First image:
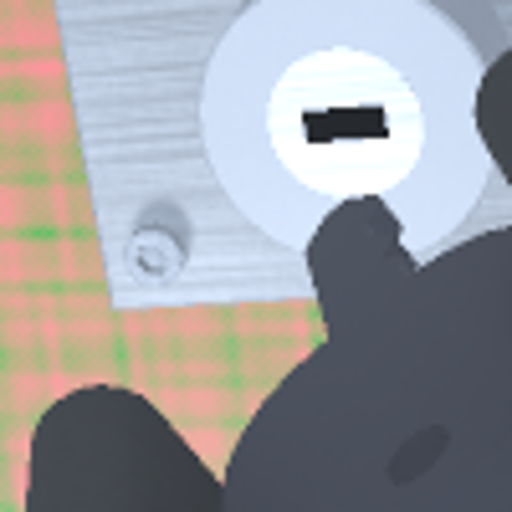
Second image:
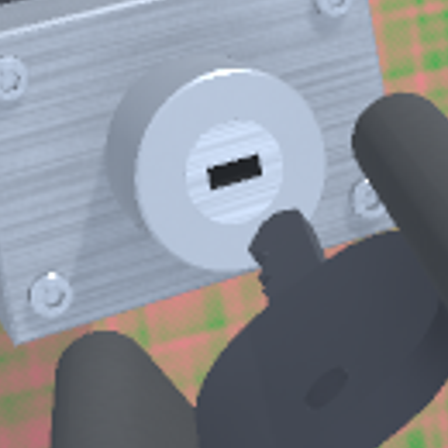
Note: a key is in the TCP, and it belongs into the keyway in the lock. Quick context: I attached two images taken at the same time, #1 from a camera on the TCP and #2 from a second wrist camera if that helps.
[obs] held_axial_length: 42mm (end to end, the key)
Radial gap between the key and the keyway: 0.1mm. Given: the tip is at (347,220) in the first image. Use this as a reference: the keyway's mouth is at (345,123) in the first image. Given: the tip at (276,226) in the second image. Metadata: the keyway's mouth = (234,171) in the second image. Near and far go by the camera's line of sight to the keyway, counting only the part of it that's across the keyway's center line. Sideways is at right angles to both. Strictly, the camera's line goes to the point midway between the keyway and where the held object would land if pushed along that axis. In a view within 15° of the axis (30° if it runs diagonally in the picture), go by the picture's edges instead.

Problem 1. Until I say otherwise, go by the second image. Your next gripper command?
Swing the key's tail end 15.9° to the right and 4.2° toward the top of the picture, pivoting on its tip. Roll it 28.8° clockwise, as seen from its tail end. Shift the key 3.4 mm to the right and 0.8 mm toward the top of the picture. Then slide it straight in.
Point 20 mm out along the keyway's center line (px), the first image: (298,224)
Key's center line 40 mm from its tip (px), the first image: (447,504)
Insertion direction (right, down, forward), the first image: [0.26, -0.18, 0.95]
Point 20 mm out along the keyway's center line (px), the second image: (305,215)
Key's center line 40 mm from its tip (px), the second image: (347,421)
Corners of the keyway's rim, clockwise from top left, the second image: (206,168), (258,153), (262,175), (210,190)
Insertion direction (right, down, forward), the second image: [-0.30, -0.04, 0.95]
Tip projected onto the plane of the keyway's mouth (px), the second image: (207,180)
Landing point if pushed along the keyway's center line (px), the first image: (388,118)
